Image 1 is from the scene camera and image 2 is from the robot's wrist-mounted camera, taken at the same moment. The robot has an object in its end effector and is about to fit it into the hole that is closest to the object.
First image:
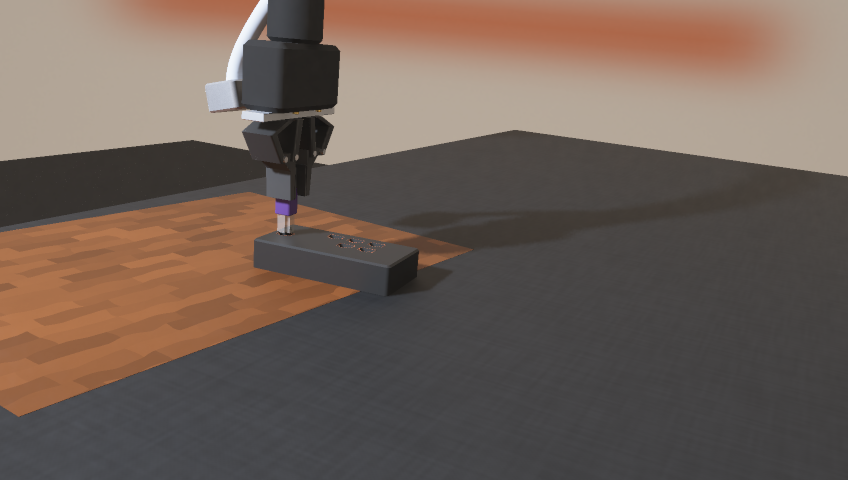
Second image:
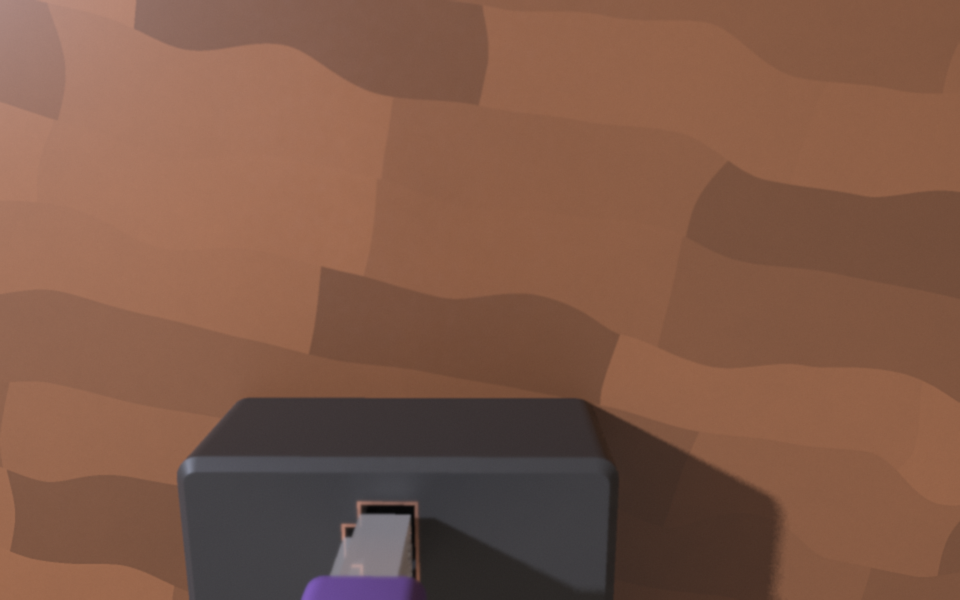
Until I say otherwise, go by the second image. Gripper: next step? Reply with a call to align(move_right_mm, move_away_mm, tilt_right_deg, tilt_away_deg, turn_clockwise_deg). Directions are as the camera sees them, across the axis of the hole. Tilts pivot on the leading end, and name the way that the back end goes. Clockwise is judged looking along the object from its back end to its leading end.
align(0.1, 0.0, 0, 0, 0)
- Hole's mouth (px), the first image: (285, 233)
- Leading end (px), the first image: (285, 231)
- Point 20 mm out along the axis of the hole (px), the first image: (286, 209)
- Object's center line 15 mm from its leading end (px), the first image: (286, 213)
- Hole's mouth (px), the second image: (388, 545)
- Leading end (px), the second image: (386, 553)
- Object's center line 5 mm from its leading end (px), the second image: (381, 576)
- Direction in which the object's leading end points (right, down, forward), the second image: [0.01, -0.23, 0.97]
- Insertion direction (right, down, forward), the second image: [0.01, -0.23, 0.97]
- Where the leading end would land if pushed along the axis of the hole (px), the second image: (388, 545)
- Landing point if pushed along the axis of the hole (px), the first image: (285, 233)
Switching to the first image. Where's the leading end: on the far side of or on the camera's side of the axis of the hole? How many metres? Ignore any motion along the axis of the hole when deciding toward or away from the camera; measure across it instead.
0.000 m
